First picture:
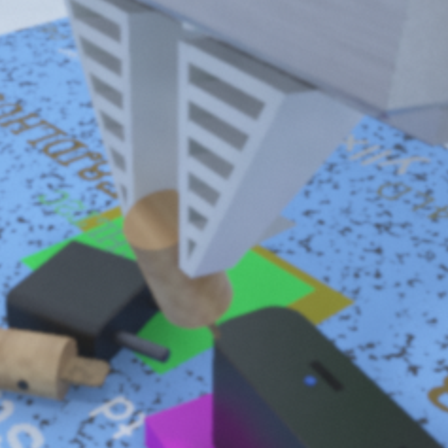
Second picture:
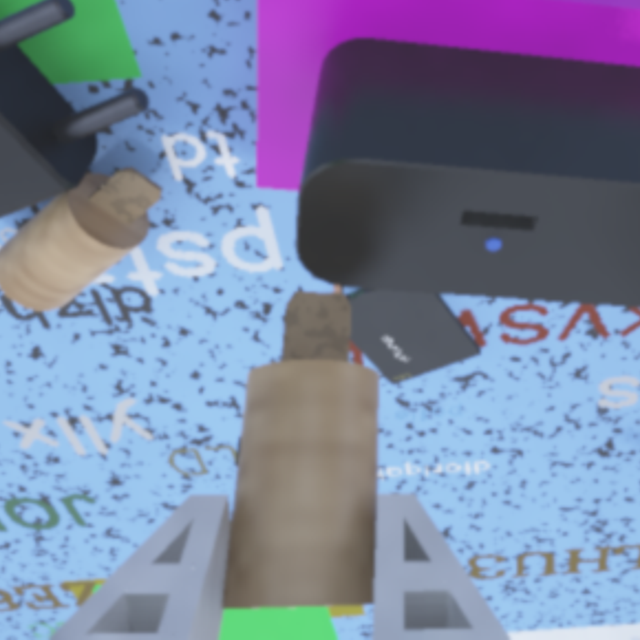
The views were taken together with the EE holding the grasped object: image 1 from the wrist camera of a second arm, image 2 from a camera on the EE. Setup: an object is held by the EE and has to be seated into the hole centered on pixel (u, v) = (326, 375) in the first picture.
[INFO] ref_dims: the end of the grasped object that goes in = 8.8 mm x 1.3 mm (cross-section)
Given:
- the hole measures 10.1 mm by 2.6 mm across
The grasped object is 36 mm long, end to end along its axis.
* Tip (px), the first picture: [211, 329]
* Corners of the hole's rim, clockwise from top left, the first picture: [307, 363], [317, 359], [346, 388], [336, 392]
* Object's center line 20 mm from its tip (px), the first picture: [184, 270]
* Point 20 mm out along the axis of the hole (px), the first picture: [333, 297]
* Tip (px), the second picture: [319, 293]
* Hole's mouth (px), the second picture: [499, 220]
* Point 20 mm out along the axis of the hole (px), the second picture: [519, 347]
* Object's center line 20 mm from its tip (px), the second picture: [309, 451]
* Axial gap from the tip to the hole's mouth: 1.6 mm
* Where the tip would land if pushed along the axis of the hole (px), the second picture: [320, 284]
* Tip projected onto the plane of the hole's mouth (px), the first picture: [211, 335]

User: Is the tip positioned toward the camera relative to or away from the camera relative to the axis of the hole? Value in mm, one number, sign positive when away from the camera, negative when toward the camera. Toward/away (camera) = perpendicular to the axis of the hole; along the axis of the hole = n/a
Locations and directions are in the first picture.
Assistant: 10.4

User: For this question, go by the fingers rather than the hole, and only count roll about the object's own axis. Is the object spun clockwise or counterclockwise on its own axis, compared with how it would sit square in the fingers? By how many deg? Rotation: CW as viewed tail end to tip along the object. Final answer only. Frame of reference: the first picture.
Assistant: 8° clockwise

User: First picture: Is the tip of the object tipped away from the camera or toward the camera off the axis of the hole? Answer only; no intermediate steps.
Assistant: Away

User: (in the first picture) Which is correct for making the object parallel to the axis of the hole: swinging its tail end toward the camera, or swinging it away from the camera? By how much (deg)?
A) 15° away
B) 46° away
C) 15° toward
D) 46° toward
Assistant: A

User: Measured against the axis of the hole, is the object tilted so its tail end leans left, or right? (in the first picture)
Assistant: Left

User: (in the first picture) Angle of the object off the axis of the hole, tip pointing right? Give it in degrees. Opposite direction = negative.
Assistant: 16

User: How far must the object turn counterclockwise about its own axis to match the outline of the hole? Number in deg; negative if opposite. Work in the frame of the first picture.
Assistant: 3

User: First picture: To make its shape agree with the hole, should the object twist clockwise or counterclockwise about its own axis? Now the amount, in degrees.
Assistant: 3° counterclockwise

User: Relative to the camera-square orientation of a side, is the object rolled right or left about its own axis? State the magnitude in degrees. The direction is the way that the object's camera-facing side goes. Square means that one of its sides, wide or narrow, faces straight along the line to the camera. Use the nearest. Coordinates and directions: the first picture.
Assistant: 10° right
